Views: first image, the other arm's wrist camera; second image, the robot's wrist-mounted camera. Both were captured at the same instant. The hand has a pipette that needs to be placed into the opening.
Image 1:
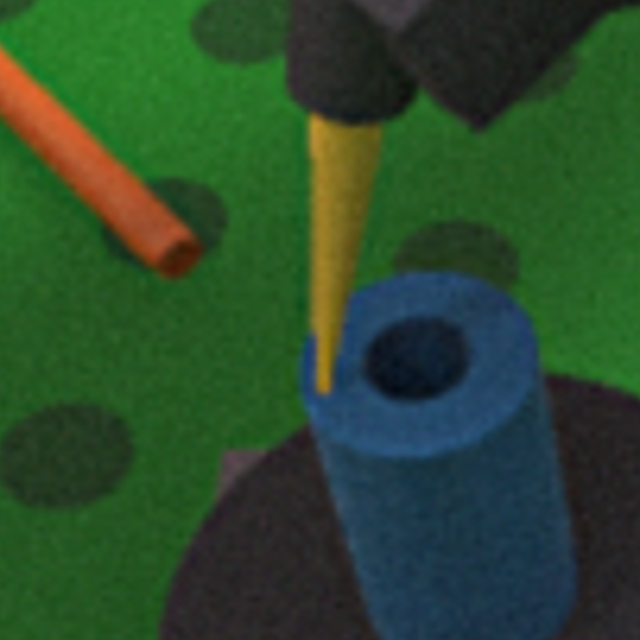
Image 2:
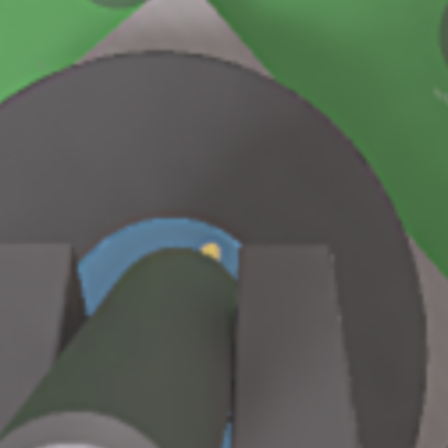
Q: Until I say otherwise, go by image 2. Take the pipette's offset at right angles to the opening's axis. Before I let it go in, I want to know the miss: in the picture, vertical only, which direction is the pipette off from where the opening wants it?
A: Up
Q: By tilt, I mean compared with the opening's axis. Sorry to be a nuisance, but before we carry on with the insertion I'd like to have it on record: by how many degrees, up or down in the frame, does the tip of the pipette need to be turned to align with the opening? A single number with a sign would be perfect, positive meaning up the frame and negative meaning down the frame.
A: -15°
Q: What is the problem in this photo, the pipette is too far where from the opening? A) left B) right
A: B
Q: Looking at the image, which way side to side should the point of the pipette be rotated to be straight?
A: Left
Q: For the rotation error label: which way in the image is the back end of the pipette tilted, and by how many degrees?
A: Left, 5°
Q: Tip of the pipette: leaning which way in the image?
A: Right
